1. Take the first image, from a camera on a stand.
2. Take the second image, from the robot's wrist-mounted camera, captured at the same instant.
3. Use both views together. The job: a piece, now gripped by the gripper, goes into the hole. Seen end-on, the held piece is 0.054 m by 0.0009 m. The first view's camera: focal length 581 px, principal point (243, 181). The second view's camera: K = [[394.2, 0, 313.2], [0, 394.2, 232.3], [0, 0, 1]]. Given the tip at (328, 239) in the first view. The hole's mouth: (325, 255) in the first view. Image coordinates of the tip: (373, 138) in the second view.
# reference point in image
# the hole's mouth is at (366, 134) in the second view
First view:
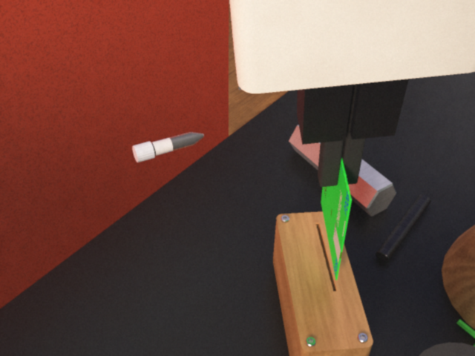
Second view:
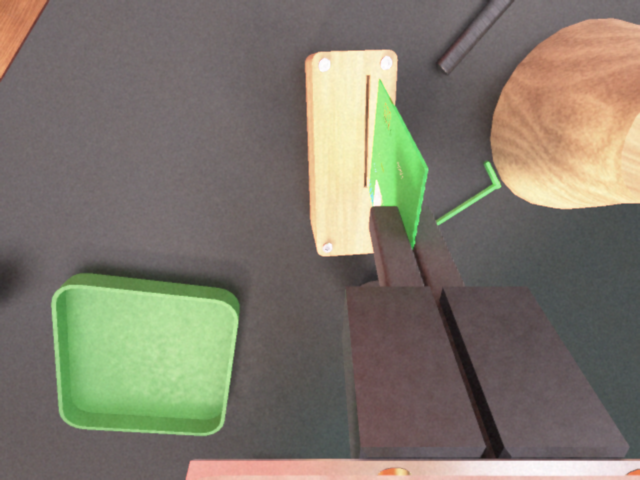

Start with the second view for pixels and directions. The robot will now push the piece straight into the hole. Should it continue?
Not yet. Swing the piece's rear end 5° right and 12° up in the image, pivoting on its tip. Then slide it straight in.
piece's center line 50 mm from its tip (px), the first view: (334, 194)
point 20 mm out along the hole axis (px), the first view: (329, 233)
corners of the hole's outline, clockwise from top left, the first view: (316, 224), (318, 224), (336, 289), (333, 289)
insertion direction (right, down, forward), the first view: [-0.02, 0.74, 0.67]
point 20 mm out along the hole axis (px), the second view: (376, 141)
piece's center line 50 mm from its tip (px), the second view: (391, 192)
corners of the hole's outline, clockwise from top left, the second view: (366, 76), (370, 76), (367, 185), (364, 185)
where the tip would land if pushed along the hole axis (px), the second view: (367, 133)
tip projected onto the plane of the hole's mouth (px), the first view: (326, 254)
